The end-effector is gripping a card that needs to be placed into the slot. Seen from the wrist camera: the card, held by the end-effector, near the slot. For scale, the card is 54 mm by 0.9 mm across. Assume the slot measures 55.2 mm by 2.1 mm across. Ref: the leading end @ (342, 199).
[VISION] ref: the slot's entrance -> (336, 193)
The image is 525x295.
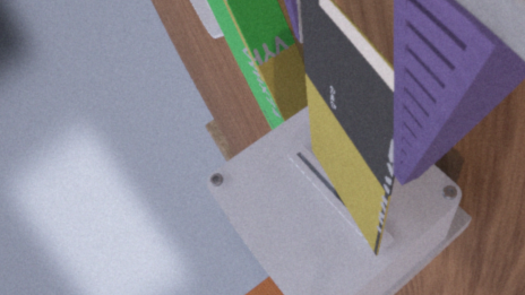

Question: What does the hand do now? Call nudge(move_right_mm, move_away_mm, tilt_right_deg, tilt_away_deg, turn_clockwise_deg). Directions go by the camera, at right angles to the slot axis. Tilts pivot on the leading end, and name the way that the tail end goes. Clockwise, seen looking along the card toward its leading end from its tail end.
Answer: nudge(-1.9, 6.8, -6, -2, -12)
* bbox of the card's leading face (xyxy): [313, 151, 376, 253]
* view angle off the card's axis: 29°
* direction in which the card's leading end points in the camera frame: [-0.04, 0.59, 0.80]
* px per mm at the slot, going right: 2.4
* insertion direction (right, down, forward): [0.05, 0.55, 0.83]
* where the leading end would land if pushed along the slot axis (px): (344, 207)
